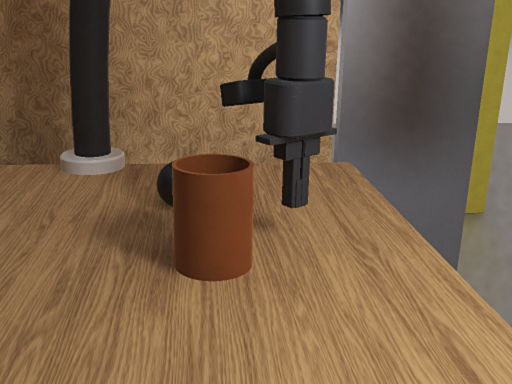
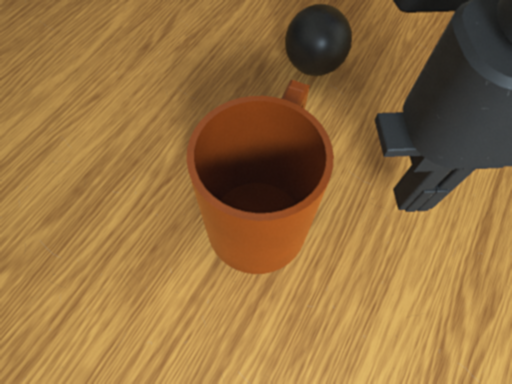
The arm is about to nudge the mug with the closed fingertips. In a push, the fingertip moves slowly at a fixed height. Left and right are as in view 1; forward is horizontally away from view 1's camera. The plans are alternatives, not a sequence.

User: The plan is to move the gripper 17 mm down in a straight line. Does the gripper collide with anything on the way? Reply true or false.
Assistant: false

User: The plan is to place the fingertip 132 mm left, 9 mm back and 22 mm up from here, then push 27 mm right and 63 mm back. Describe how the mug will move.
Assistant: It slides, and turns counterclockwise by about 35° (seen from above).

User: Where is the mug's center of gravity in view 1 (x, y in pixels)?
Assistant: (212, 218)

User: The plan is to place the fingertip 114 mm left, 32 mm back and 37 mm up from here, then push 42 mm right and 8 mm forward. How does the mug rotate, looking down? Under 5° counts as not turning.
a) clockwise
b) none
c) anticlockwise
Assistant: a

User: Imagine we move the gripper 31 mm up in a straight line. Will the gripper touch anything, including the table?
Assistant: No
